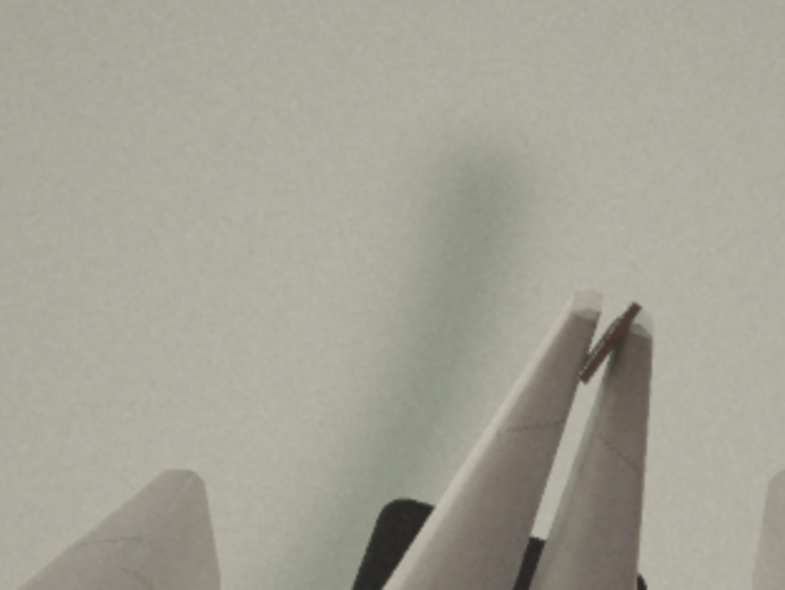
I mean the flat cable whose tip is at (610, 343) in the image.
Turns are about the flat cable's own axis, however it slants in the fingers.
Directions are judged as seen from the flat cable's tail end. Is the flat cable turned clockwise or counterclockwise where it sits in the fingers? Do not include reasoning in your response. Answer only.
Counterclockwise

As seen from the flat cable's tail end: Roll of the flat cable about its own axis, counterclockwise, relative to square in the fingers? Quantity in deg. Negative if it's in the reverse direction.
18.7
